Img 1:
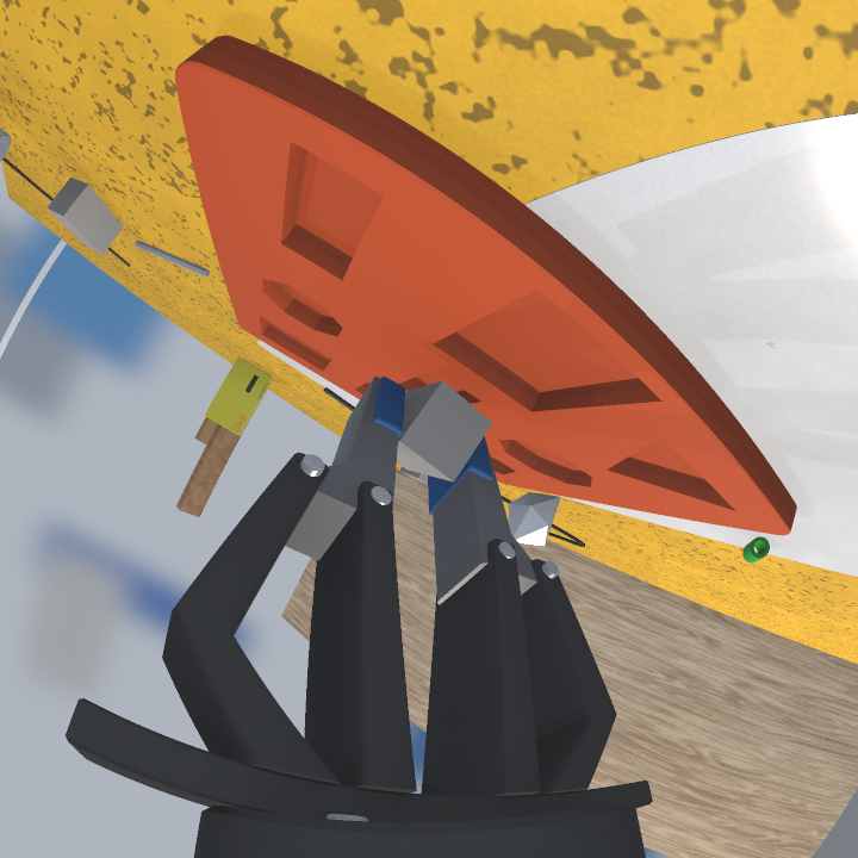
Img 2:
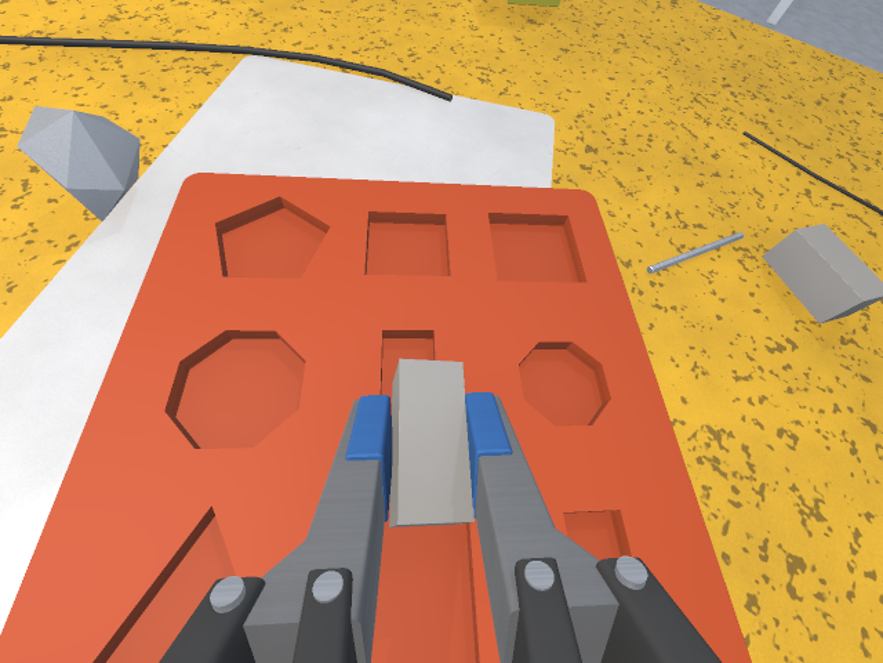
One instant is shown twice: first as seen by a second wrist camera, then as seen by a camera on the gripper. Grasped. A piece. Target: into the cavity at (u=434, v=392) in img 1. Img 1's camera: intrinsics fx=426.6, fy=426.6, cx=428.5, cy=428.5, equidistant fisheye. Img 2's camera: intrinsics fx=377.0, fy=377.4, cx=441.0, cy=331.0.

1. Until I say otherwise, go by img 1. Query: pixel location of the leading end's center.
[439, 406]

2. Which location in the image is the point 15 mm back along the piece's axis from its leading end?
[413, 443]

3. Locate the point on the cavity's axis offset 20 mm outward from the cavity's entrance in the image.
[411, 436]

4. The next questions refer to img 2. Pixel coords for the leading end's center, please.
[421, 449]

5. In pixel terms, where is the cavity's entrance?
[408, 383]

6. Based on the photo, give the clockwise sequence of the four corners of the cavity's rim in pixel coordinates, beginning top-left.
[382, 330], [434, 330], [438, 443], [378, 445]

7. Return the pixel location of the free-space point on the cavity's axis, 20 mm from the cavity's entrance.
[409, 361]

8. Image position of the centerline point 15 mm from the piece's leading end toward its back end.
[430, 438]

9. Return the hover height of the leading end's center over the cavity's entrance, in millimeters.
10.6

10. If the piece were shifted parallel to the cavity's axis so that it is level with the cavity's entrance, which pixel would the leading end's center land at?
[419, 455]

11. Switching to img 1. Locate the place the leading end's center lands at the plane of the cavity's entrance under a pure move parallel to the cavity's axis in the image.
[454, 379]

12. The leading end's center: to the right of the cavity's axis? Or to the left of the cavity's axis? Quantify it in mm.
3.9 mm right

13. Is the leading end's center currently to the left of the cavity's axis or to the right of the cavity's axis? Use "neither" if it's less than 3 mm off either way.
right

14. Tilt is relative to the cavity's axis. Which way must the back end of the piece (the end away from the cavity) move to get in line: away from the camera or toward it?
Away from the camera

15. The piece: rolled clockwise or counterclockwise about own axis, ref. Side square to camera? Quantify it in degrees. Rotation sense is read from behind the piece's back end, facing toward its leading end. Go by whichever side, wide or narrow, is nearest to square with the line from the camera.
16° clockwise

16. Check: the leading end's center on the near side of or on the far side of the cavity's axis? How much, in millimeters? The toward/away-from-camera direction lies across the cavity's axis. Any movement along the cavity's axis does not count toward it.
26.3 mm to the near side

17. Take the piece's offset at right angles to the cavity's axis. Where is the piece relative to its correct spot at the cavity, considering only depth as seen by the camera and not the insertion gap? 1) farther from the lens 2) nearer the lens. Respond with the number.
2

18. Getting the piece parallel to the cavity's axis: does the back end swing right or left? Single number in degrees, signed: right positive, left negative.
7

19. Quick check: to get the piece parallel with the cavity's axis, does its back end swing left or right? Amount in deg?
7° right

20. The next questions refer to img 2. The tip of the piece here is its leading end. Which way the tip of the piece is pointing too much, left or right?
It points too much to the left.

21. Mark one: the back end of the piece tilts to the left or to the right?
right
